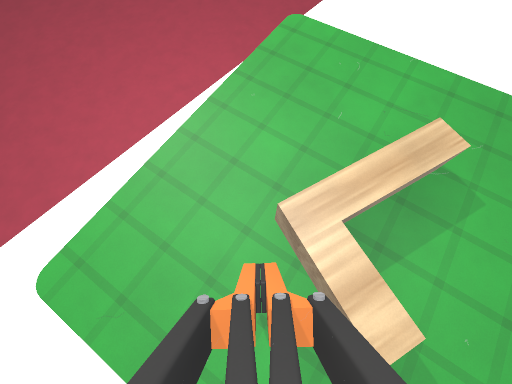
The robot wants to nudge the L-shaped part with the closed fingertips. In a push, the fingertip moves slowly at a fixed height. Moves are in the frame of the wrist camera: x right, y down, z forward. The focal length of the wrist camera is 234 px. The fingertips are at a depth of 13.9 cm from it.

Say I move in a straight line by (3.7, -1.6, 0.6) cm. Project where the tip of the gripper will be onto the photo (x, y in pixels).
(319, 246)

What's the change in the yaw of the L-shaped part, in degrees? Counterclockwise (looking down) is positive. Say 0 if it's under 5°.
0
